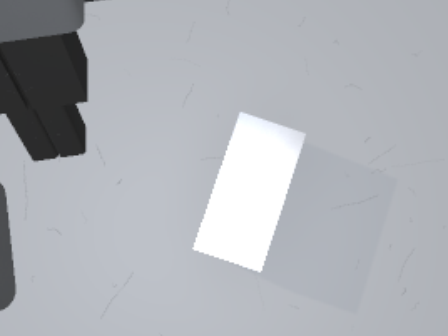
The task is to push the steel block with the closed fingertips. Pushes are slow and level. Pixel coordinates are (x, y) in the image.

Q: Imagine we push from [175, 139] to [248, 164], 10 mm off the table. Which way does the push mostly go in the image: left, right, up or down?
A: right

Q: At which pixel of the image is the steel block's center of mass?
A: [250, 192]

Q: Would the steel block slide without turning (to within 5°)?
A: No.
